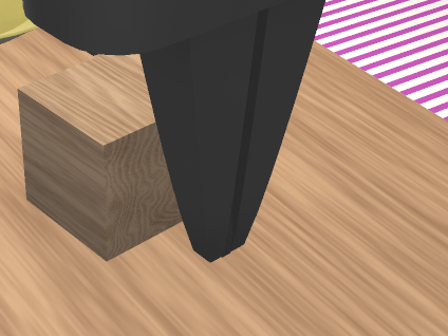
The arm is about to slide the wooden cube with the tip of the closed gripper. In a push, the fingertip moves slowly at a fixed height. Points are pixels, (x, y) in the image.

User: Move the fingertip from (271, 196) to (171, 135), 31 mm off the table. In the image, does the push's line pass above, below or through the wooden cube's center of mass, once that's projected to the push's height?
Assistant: Above it

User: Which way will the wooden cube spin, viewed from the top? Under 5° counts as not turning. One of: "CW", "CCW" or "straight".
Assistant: CCW
